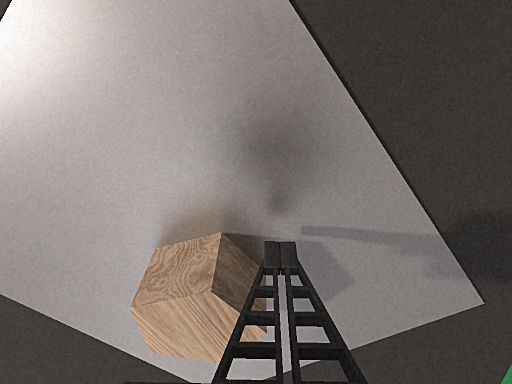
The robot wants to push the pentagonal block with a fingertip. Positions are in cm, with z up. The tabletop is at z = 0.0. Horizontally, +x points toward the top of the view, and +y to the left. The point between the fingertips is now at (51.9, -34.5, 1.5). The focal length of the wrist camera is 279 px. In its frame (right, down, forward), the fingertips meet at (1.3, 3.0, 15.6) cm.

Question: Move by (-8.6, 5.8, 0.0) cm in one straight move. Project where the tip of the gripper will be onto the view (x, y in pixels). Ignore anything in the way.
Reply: (195, 326)

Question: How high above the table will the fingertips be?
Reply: 1.5 cm

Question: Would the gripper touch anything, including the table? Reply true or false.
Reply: true

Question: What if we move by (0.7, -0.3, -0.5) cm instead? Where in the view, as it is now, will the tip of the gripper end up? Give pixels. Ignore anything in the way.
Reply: (285, 230)

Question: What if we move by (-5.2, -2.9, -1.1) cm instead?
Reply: (315, 288)

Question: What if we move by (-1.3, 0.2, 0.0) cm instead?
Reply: (275, 261)

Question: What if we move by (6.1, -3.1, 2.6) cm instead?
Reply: (378, 177)

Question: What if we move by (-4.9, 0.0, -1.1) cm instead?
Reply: (275, 284)
